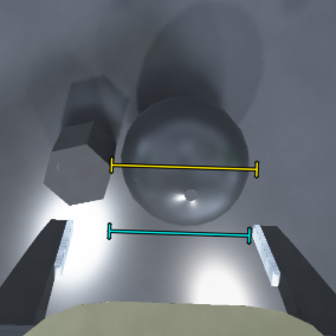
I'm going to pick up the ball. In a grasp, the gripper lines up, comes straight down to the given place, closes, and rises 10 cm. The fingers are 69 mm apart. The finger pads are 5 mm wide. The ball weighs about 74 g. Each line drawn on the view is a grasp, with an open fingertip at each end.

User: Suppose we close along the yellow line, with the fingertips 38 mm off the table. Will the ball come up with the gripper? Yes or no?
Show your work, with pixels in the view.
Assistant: Open fingertips: (111, 165) and (256, 169)
Way in: clear.
The fingers overlap it by 24 mm from their tips.
Width at the pads: 59 mm
Once gripped, the pads press on it about 10° from head-on.
Weight: about 74 g
Center of mass: (184, 158), 1 mm horizontally from the middle of where it's gripped
The pads can hold that.
Answer: Yes
